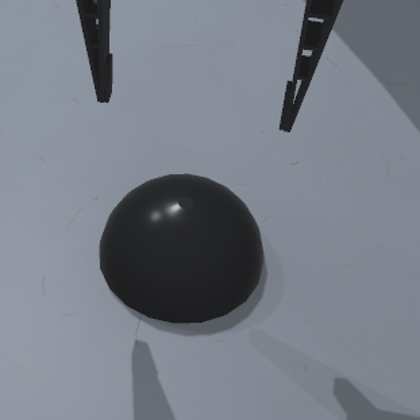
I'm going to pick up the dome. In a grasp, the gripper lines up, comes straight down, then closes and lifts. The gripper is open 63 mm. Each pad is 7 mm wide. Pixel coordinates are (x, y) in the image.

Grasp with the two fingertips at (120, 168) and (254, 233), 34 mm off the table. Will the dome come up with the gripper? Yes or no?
No
